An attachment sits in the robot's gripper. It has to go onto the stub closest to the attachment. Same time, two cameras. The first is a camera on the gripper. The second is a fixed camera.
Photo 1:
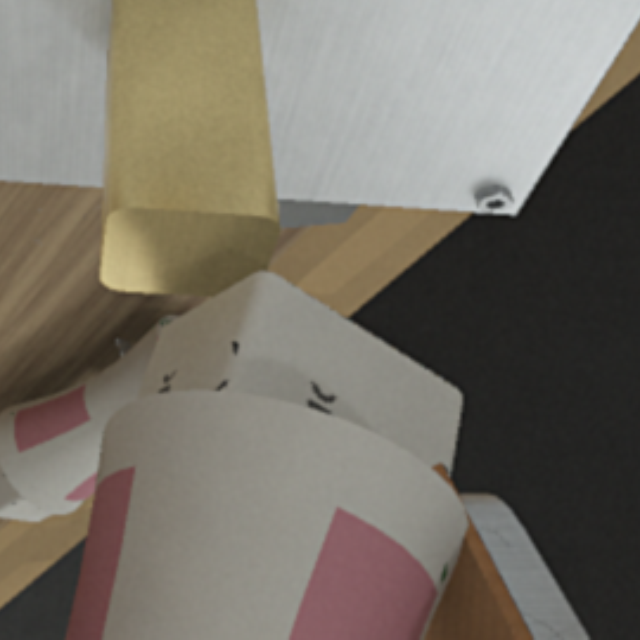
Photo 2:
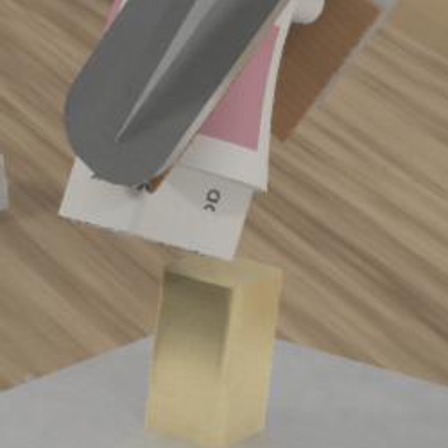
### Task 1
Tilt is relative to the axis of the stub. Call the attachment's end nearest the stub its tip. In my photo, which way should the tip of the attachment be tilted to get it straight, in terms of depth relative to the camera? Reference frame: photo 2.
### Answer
Away from the camera
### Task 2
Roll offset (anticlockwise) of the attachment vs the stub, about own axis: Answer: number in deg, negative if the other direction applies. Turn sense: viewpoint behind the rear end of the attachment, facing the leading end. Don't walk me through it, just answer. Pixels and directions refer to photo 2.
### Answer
-22
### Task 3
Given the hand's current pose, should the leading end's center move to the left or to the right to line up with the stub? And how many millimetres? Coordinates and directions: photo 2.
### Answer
14 mm right
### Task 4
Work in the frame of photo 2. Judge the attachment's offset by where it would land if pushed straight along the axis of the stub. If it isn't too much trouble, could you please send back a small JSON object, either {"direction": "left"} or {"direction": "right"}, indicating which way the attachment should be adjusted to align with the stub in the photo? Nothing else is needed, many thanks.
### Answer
{"direction": "right"}
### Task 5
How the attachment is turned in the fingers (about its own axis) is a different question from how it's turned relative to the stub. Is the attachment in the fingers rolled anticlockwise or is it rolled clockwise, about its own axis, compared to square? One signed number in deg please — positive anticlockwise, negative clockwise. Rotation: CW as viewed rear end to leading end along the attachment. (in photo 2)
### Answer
-24
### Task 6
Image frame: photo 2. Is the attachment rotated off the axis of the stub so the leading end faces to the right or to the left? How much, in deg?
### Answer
10° left
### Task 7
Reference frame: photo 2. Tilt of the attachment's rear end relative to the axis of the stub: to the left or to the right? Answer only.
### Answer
right
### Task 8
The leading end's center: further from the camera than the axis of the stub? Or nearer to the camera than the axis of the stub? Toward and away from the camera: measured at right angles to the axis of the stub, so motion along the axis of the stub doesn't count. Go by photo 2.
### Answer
nearer
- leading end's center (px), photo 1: (301, 358)
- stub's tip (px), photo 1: (186, 255)
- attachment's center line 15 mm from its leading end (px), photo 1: (262, 499)
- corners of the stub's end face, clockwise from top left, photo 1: (108, 205), (285, 217), (257, 300), (98, 289)
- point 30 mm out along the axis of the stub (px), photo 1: (197, 581)
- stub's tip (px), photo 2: (223, 269)
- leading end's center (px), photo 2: (145, 239)
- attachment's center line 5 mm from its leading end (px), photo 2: (153, 213)
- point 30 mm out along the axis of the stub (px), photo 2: (241, 113)
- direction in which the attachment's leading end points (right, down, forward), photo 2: [-0.25, 0.96, -0.16]
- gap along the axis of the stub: 6 mm
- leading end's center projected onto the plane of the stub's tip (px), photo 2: (141, 272)
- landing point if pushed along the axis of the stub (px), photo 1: (295, 303)
